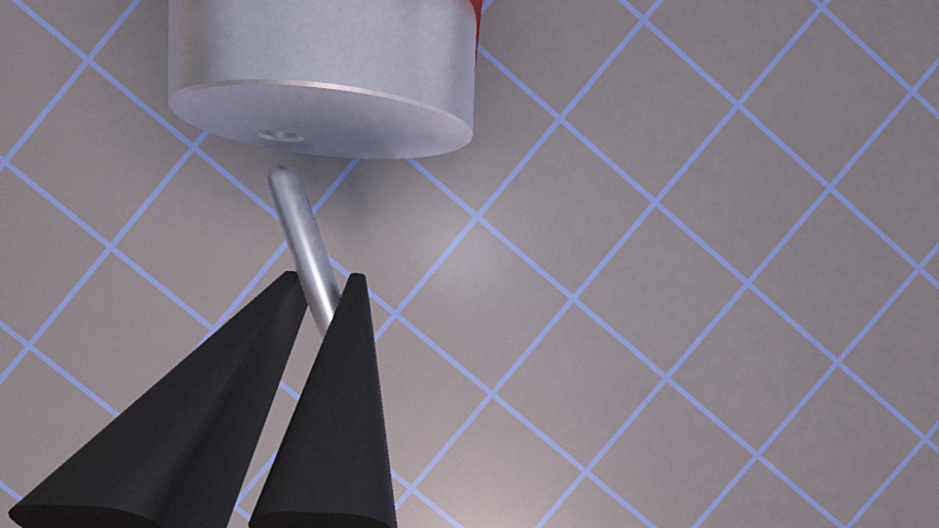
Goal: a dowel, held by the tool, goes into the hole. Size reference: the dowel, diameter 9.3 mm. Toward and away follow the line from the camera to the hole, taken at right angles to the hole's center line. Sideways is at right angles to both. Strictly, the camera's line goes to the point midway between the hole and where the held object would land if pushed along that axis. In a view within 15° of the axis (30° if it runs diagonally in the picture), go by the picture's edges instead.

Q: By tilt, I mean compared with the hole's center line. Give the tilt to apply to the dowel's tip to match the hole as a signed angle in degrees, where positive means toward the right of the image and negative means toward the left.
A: +19°
